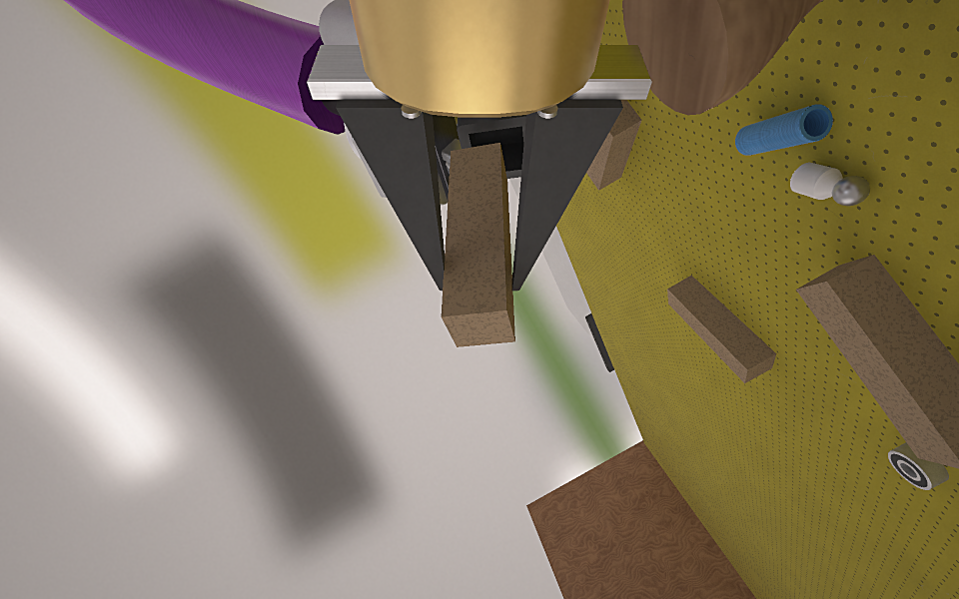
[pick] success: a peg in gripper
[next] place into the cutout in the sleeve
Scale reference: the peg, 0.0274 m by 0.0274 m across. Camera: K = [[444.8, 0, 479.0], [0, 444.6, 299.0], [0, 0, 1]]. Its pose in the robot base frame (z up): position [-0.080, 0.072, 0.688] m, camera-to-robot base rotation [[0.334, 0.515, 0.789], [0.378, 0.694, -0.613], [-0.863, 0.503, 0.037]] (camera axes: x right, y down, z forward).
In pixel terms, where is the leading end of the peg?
(480, 166)
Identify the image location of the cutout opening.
(498, 152)
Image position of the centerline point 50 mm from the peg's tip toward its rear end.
(480, 232)
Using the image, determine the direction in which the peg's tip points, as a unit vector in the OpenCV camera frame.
[0.00, -0.83, 0.55]
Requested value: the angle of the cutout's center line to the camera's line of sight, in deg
39°
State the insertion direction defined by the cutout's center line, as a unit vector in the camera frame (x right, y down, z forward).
[0.00, -0.84, 0.55]
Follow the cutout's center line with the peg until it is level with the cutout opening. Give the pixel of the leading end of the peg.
(480, 142)
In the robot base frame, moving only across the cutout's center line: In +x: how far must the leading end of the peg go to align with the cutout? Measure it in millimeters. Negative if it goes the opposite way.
10.4
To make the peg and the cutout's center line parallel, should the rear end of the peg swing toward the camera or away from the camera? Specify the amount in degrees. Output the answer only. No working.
Away, 1°
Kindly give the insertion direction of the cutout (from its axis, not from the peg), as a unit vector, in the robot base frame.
[0.00, -0.92, -0.40]
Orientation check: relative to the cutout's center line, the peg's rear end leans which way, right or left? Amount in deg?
0°
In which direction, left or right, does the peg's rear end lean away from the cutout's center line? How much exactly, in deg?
0°
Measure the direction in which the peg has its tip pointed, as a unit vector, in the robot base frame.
[0.01, -0.92, -0.40]
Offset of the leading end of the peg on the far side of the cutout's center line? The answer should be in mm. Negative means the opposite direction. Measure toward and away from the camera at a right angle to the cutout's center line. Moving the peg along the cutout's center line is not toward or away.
-7.5
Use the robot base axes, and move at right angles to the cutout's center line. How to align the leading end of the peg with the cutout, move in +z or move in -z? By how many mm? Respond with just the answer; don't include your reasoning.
-z, 7.4 mm
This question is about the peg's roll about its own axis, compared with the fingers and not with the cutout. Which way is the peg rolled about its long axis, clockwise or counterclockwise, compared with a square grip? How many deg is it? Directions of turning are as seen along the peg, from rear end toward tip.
Counterclockwise, 11°
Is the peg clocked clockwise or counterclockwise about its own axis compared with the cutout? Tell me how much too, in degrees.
Counterclockwise, 2°
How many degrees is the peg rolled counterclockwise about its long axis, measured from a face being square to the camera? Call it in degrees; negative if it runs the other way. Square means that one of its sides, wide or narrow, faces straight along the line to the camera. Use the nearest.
11
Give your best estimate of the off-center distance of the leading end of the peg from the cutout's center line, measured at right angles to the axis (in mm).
13.2 mm
